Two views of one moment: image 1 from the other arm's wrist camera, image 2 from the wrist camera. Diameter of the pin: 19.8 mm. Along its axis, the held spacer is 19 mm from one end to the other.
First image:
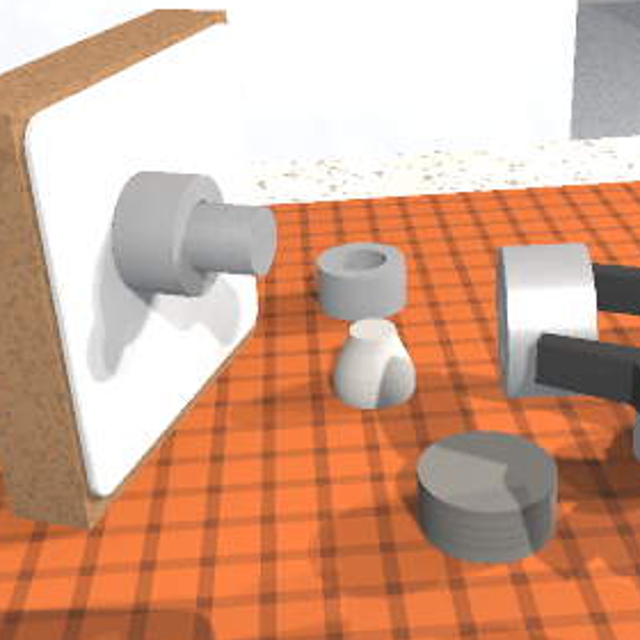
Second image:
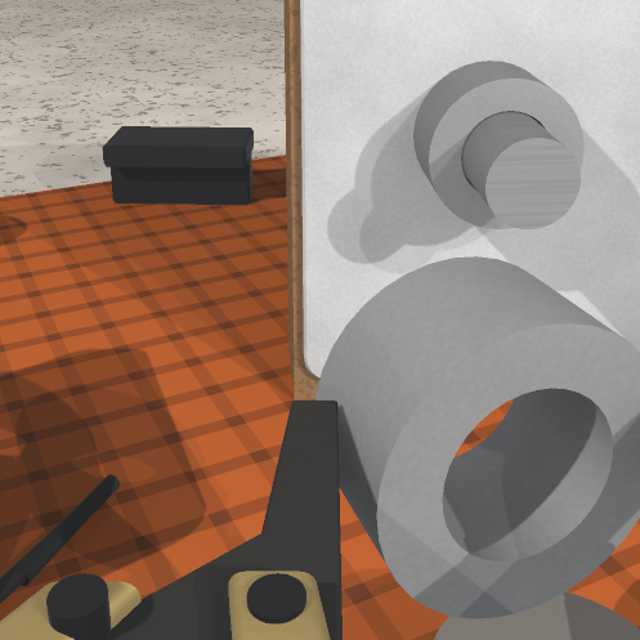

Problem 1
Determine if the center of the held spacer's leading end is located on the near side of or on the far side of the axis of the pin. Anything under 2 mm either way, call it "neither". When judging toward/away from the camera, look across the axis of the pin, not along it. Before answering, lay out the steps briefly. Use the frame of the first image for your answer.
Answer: The first image: leading end at [501, 322], pin at [263, 241]
The second image: leading end at [447, 388], pin at [533, 184]
Let g be the gap along the axis, d the offset away from the first image's camera, and s the offset downward in the first image
s ≈ 14.8 mm
In the first image it looks 56.8 mm out along the axis: 0.93 g + 0.37 d - 0.01 s = 56.8
In the second image it looks 11.8 mm out along the axis: 0.44 g + 0.84 d + 0.32 s = 11.8
Solving: g = 73.1 mm, d = -29.9 mm
So: Near side

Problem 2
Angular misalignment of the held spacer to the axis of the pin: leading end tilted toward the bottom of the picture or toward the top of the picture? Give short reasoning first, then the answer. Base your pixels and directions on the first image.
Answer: Leading end at [501, 322]
10 mm back along its center line: [545, 320]
If it were straight, that would be at [544, 326]
The difference has a component of 5.7 px toward the top of the picture
At about 4.31 px/mm, that's 5.7 / 4.31 = 1.3 mm
Its back end leans asin(1.3 / 10) = 7° that way, so its leading end points toward the bottom of the picture
So: Down

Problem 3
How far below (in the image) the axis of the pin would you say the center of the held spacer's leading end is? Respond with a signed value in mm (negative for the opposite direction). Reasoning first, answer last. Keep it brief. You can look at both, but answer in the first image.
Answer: Leading end at [501, 322], pin at [263, 241]
Gap along the axis ≈ 73.7 mm
Pushed straight on, it lands at [213, 292]
Its miss has a component of 55.2 px toward the bottom of the picture
Scale that way ≈ 3.73 px/mm
Offset = 55.2 / 3.73 = 14.8 mm
So: 14.8

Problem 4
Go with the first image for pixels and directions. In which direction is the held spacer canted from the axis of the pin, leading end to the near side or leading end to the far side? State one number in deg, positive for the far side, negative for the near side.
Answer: -13
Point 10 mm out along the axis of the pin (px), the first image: [296, 244]
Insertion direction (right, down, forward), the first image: [-0.95, -0.10, 0.30]
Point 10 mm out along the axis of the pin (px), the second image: [549, 201]
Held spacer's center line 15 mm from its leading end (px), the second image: [510, 455]
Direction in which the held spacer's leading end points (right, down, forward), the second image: [-0.34, -0.28, 0.90]
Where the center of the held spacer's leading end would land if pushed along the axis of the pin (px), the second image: [367, 189]
